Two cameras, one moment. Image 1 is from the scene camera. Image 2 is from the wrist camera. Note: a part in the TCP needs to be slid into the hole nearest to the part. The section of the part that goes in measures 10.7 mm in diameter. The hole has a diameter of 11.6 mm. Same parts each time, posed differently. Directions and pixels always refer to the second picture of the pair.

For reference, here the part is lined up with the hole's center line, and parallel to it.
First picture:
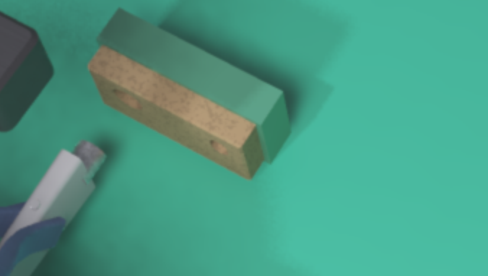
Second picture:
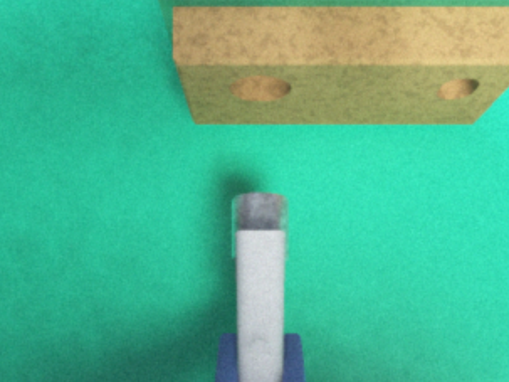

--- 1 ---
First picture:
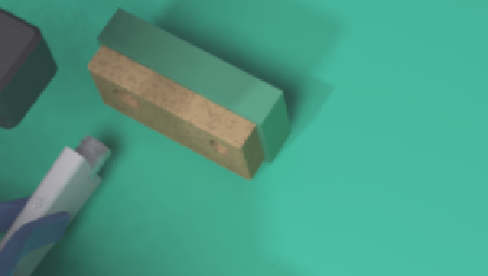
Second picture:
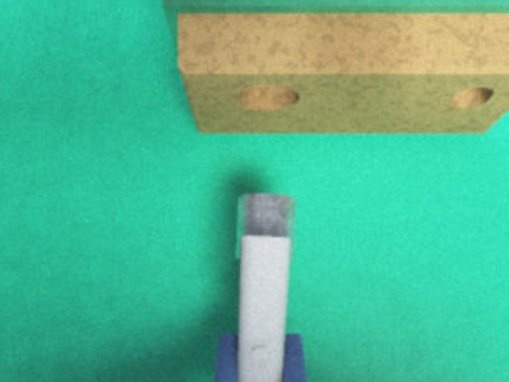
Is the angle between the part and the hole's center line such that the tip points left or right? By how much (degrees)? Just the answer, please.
Right, 2.6°
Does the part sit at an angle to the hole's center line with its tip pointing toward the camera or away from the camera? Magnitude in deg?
Toward, 4.6°
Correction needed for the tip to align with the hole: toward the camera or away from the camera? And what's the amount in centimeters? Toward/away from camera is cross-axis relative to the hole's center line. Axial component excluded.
Toward, 0.14 cm
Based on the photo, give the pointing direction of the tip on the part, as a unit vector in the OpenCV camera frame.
[0.04, -1.00, -0.08]

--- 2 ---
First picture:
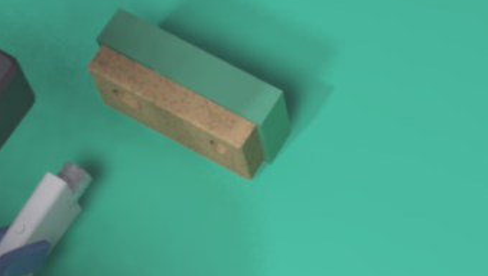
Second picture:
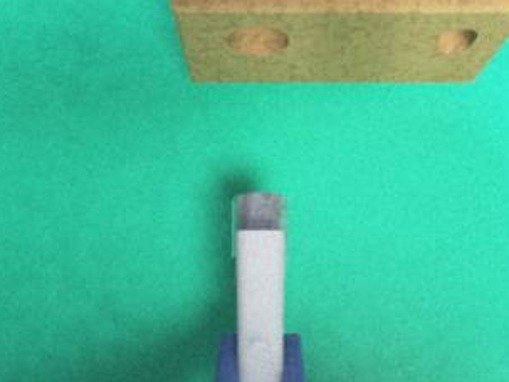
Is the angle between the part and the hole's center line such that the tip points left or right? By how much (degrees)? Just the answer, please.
0.0°
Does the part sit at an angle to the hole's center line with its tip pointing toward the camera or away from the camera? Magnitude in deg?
0.0°
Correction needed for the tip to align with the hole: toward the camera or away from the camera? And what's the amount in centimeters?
Away, 0.01 cm
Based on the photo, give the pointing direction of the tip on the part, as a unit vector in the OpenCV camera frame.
[0.00, -1.00, -0.01]
